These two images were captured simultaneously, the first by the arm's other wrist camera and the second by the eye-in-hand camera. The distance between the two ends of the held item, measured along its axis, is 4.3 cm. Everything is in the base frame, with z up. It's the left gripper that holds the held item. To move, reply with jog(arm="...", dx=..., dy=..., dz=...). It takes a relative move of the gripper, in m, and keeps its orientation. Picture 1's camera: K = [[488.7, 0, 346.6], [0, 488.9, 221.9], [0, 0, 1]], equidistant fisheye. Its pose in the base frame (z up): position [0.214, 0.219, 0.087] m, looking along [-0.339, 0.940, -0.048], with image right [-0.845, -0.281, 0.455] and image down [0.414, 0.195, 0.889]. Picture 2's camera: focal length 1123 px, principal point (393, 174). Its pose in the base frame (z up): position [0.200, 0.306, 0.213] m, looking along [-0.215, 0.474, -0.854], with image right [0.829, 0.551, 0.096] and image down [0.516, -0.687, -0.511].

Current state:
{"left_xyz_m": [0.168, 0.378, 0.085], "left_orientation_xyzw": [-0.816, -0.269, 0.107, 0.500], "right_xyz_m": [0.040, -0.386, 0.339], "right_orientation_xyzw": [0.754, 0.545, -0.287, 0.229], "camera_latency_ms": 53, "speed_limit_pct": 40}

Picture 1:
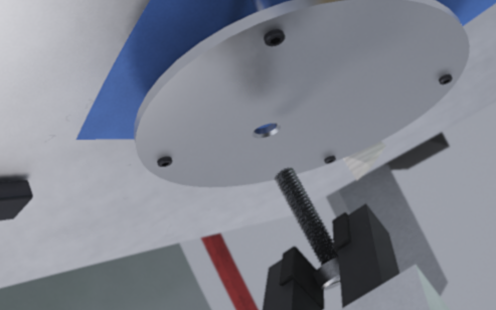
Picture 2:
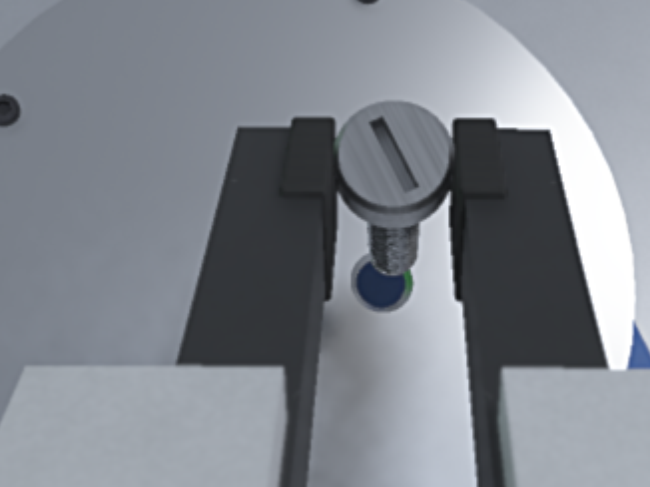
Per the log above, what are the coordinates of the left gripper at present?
[0.168, 0.378, 0.085]
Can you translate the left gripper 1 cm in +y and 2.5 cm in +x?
jog(arm="left", dx=0.025, dy=0.010, dz=0.000)
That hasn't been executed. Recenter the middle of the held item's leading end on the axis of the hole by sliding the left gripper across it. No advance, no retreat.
jog(arm="left", dx=0.001, dy=0.001, dz=0.000)
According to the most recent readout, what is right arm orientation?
[0.754, 0.545, -0.287, 0.229]
